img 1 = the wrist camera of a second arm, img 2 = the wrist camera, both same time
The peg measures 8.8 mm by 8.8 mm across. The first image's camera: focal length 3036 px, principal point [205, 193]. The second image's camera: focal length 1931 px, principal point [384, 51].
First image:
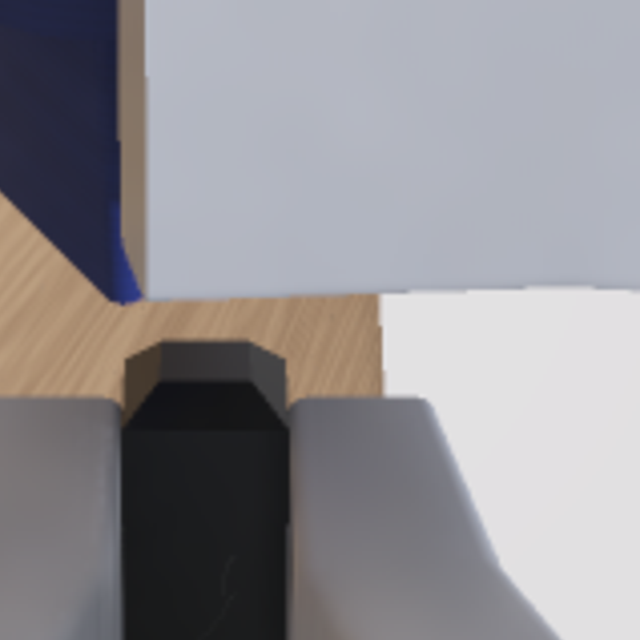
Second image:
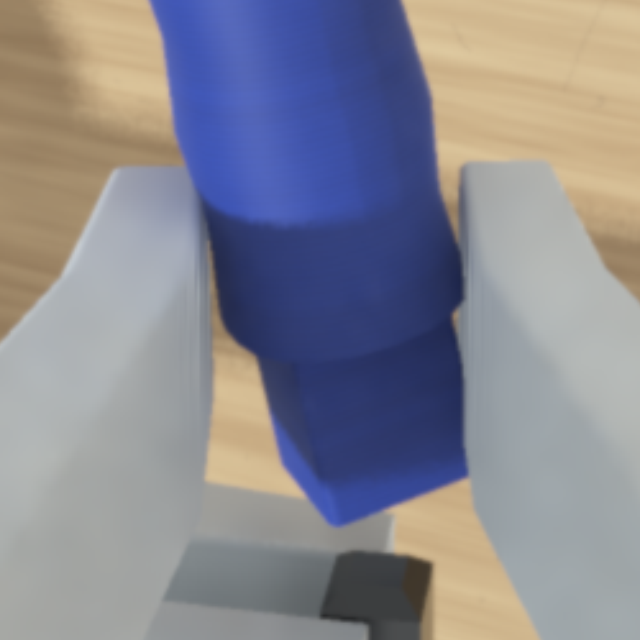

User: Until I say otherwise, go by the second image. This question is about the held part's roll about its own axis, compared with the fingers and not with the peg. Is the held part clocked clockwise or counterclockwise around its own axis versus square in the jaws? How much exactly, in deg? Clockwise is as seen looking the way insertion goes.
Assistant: 20° counterclockwise
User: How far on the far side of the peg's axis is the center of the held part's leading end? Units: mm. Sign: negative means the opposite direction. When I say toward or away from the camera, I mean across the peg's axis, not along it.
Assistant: +2
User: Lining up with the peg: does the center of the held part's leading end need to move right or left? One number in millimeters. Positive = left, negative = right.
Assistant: 0
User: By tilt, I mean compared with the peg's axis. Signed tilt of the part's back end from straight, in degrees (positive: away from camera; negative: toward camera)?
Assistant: +3°
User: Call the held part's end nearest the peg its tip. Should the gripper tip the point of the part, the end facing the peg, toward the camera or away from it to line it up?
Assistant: Away from it
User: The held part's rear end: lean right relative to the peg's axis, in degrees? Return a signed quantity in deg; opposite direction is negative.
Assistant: -11
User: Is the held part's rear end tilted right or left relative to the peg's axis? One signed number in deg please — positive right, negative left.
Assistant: -11
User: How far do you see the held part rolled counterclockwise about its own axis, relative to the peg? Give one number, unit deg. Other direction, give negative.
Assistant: +31
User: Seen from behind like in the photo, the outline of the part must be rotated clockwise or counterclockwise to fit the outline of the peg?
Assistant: clockwise
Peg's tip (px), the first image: [205, 360]
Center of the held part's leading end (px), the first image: [168, 203]
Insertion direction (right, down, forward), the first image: [0.00, 0.93, 0.37]
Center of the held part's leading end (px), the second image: [381, 467]
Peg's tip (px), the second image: [377, 568]
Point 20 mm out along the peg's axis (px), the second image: [376, 365]
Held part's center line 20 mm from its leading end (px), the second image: [333, 257]
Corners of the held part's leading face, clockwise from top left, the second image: [278, 463], [423, 409], [488, 471], [333, 532]
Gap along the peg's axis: 9 mm
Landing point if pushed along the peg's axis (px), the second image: [381, 555]
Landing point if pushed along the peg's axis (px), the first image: [169, 359]
